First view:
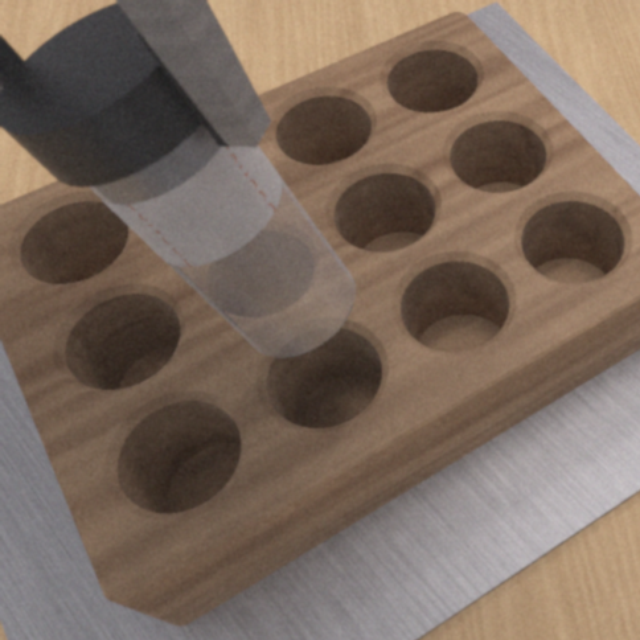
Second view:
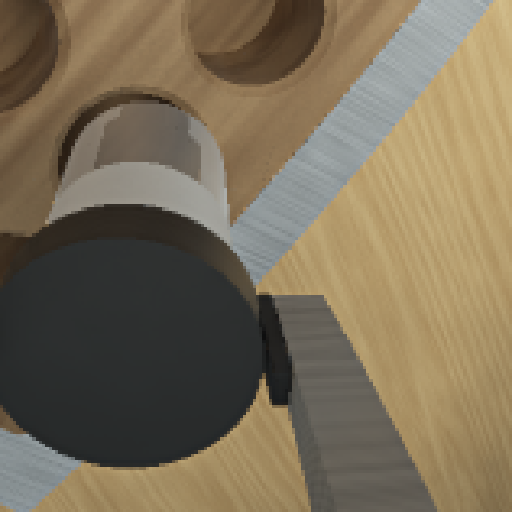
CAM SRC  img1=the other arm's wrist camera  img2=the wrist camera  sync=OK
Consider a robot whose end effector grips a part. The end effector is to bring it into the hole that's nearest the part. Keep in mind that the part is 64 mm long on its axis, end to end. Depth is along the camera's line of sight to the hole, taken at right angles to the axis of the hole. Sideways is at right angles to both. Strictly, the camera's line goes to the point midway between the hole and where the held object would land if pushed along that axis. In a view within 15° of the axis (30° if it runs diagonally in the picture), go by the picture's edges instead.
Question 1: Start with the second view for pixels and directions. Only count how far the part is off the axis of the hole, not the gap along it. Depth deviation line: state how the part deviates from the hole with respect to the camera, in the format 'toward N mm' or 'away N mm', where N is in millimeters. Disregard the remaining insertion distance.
toward 5.9 mm

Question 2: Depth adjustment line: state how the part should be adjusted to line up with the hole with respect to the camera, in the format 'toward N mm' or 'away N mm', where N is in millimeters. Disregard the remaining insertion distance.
away 5.9 mm

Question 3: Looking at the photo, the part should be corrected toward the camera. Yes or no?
No

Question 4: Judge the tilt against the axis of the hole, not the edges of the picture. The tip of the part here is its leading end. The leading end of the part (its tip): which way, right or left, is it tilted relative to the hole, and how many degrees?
Right, 13°

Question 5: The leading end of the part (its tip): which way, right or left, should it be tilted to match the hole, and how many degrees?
Left, 13°

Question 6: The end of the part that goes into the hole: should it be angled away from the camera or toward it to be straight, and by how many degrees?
Toward the camera, 9°
